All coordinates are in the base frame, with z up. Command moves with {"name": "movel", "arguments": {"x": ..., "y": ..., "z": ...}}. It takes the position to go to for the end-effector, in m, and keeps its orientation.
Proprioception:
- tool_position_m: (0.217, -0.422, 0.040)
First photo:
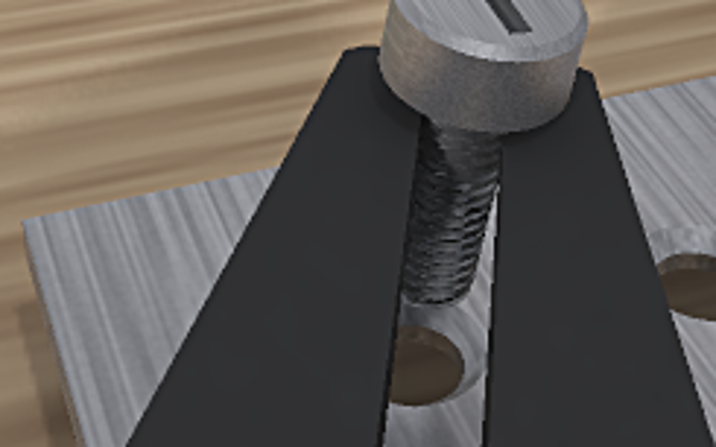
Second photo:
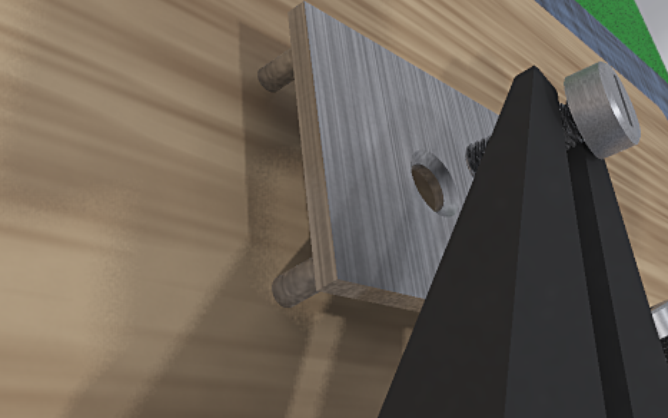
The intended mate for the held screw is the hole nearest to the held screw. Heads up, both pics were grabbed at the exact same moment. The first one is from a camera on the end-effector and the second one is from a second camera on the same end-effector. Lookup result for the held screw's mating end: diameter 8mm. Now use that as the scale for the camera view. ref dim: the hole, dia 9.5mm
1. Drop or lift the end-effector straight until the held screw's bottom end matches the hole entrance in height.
{"name": "movel", "arguments": {"x": 0.217, "y": -0.422, "z": 0.031}}
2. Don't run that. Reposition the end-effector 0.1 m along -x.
{"name": "movel", "arguments": {"x": 0.117, "y": -0.422, "z": 0.040}}
